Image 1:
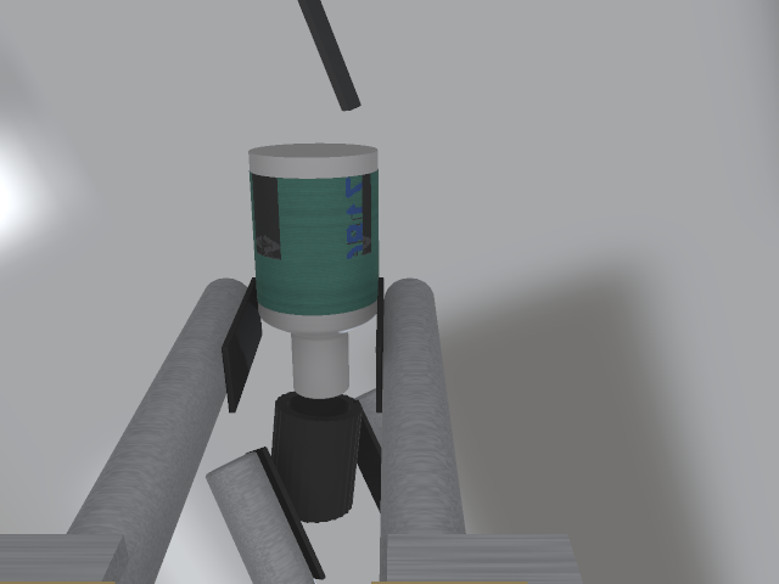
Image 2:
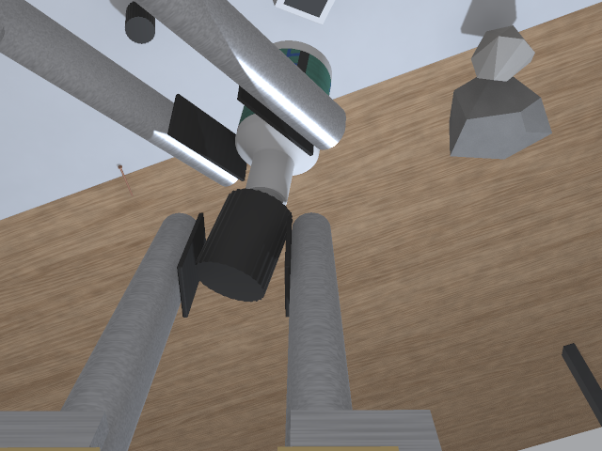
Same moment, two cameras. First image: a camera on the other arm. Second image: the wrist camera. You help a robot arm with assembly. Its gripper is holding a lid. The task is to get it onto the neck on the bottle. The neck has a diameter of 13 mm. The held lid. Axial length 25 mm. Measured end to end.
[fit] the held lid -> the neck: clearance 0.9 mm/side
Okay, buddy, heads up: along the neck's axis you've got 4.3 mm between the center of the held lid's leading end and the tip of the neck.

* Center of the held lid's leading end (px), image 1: (319,404)
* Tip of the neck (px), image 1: (321,386)
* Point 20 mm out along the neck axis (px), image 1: (324,461)
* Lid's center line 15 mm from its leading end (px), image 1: (313,463)
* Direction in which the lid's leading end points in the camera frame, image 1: [0.10, -0.98, -0.20]
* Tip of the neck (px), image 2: (265,199)
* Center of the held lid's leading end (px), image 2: (259,210)
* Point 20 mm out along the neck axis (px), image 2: (252,257)
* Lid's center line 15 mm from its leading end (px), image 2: (241,253)
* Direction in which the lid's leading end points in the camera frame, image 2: [0.30, -0.80, 0.52]
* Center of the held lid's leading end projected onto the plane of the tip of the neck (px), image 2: (262,198)
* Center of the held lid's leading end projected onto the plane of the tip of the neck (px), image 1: (318,387)
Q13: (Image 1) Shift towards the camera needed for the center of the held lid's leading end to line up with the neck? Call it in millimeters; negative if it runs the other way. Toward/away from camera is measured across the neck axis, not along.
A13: -0.5
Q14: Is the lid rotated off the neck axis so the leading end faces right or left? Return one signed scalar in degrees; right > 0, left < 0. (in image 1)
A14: 7
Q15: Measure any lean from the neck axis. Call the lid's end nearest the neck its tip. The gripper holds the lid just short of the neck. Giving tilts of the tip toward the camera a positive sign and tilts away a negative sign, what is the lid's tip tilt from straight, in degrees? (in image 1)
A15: -6°
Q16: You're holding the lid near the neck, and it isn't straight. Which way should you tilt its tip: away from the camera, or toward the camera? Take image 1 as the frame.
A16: toward
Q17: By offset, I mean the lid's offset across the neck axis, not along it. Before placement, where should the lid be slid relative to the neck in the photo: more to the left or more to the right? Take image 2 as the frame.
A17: It should be slid more to the right.
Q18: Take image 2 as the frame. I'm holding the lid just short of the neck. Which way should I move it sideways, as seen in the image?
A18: Right.
